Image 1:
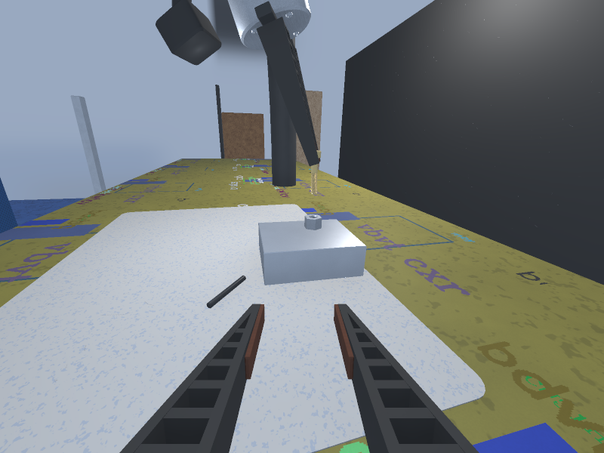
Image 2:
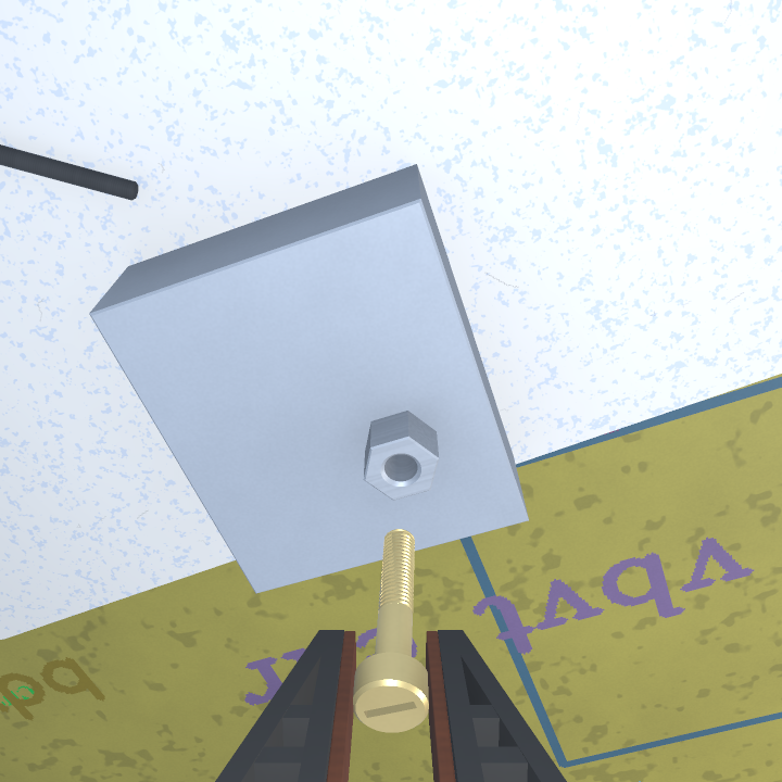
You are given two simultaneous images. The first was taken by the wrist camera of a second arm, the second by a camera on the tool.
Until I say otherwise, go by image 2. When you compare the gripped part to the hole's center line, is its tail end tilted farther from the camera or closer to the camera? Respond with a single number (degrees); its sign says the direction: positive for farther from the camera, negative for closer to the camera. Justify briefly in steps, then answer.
If it were straight, the gripped part would be seen about 41° from end-on
It's seen about 40° from end-on
Its tail end leans 41 - 40 = 1° closer to the camera, so its leading end points farther from the camera
Final answer: -1

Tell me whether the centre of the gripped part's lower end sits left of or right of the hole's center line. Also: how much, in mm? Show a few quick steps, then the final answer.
Leading end at (399, 540), hole at (401, 470)
Gap along the axis ≈ 22.9 mm
Pushed straight in, it lands at (398, 469)
Its miss has a component of 2.5 px left
Scale that way ≈ 4.64 px/mm
Offset = 2.5 / 4.64 = 0.5 mm
Final answer: 0.5 mm left

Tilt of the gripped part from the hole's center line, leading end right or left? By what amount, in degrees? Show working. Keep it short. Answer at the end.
Leading end at (399, 540)
30 mm back along its center line: (392, 665)
If it were straight, that would be at (401, 668)
The difference has a component of 8.8 px left
At about 6.42 px/mm, that's 8.8 / 6.42 = 1.4 mm
Its tail end leans asin(1.4 / 30) = 3° that way, so its leading end points right
Final answer: 3° right
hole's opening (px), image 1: (313, 216)
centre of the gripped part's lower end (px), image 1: (313, 193)
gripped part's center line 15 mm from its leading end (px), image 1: (314, 177)
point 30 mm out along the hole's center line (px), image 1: (314, 185)
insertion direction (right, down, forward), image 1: [-0.02, 0.94, 0.33]
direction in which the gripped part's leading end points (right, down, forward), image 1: [0.00, 0.93, 0.37]
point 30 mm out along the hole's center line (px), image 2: (402, 567)
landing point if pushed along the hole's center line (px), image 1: (312, 216)

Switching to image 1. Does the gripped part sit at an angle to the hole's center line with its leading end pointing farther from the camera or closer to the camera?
farther

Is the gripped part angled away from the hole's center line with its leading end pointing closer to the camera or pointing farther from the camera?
farther
